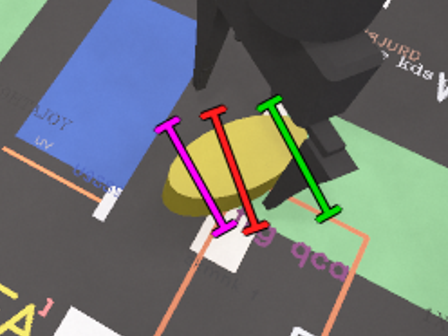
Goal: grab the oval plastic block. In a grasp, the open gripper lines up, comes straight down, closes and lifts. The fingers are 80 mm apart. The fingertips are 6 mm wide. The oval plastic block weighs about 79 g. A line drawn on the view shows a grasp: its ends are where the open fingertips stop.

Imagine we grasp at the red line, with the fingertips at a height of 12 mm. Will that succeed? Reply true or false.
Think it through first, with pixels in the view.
Open fingertips: [213, 112] and [255, 228]
Way in: clear.
The fingers overlap it by 17 mm from their tips.
Width at the pads: 44 mm
Once gripped, the pads press on it about 10° from head-on.
Weight: about 79 g
Center of mass: [232, 165], 1 mm horizontally from the middle of where it's gripped
The pads can hold that.
Answer: true
